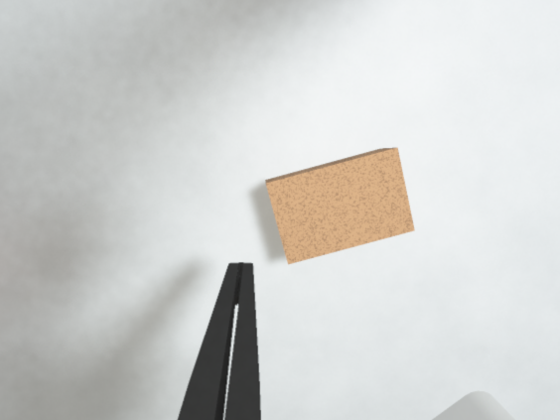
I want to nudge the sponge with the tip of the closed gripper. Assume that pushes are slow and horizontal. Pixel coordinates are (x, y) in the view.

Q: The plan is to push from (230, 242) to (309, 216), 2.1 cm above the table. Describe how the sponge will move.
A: It slides along with almost no turn.
